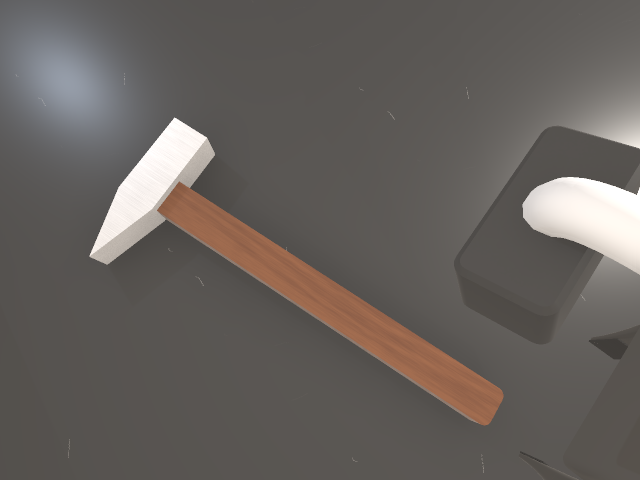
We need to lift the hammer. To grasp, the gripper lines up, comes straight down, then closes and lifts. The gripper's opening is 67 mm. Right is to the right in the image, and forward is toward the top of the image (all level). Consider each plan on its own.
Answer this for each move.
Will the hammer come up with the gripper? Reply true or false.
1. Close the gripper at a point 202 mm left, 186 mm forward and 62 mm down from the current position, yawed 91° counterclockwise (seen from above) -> false
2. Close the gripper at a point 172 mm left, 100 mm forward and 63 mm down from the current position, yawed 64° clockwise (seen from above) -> false
